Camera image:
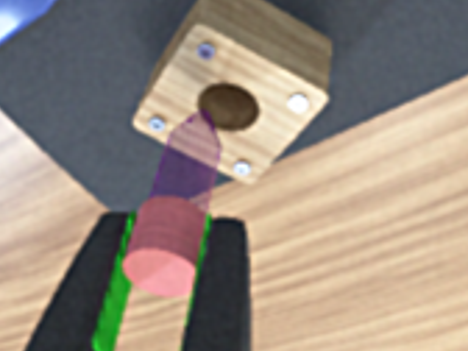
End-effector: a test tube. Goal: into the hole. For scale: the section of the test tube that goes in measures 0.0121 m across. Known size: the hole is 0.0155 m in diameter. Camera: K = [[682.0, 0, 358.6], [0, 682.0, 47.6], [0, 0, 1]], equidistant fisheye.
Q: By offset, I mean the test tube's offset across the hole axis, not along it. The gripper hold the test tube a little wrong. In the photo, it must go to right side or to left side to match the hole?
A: Right side

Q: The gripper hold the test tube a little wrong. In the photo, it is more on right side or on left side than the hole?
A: Left side

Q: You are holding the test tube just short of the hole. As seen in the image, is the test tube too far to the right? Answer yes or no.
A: No

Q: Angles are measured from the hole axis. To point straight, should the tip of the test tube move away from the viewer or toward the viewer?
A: toward

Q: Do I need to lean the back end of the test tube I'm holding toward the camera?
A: No.
